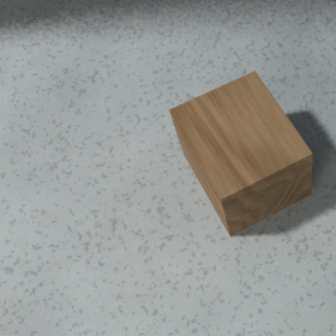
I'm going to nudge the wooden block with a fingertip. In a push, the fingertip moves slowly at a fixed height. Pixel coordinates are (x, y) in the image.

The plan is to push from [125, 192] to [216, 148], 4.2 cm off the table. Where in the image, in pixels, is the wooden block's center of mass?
[242, 153]

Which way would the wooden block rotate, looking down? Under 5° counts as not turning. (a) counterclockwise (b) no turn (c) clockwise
b
